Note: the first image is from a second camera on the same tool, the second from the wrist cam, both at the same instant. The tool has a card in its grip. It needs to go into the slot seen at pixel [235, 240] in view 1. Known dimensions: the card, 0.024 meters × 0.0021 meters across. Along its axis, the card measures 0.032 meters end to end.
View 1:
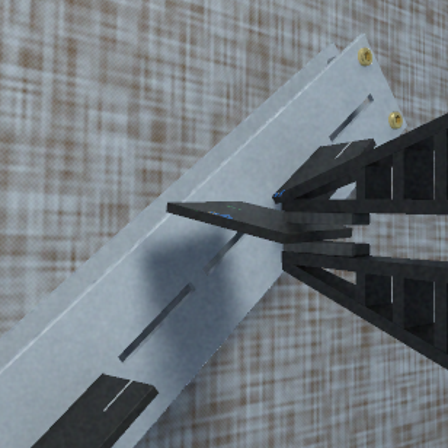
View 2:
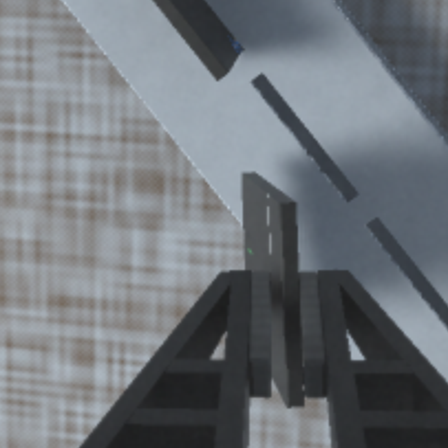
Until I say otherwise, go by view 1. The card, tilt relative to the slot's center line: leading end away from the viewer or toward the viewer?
toward

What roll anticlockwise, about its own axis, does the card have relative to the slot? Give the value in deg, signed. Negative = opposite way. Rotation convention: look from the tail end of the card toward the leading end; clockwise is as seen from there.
-36

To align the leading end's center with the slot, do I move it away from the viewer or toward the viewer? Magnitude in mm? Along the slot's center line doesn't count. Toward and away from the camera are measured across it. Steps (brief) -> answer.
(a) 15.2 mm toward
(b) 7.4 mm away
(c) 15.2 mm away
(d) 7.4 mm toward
View 1: leading end at (204, 206), slot at (235, 240)
View 2: leading end at (250, 251), slot at (304, 138)
Let g be the gap along the axis, d the offset away from view 1's camera, and s the offset downward in view 1
s ≈ -8.6 mm
In view 1 it looks -6.7 mm out along the axis: 0.64 g + 0.77 d + 0.03 s = -6.7
In view 2 it looks 18.0 mm out along the axis: 0.26 g - 0.95 d - 0.16 s = 18.0
Solving: g = 8.3 mm, d = -15.2 mm
=> c

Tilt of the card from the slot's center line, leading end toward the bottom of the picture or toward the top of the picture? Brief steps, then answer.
Leading end at (204, 206)
30 mm back along its center line: (313, 233)
If it were straight, that would be at (298, 197)
The difference has a component of 37.0 px toward the bottom of the picture
At about 5.06 px/mm, that's 37.0 / 5.06 = 7.3 mm
Its tail end leans asin(7.3 / 30) = 14° that way, so its leading end points toward the top of the picture
=> up

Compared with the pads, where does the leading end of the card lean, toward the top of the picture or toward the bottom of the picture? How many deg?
10 degrees up
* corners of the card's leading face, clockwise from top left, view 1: (166, 202), (239, 201), (238, 209), (165, 211)
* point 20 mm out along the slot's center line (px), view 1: (291, 238)
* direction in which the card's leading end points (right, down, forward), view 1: [-0.80, -0.18, 0.58]
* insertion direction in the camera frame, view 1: [-0.70, 0.06, 0.72]
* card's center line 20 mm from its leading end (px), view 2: (274, 281)
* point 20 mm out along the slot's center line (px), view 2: (300, 175)
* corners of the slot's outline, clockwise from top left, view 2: (249, 81), (262, 72), (359, 194), (346, 203)
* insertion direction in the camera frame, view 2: [0.16, -0.15, 0.98]
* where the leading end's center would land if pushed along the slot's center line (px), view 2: (255, 231)
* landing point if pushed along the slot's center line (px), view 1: (183, 208)
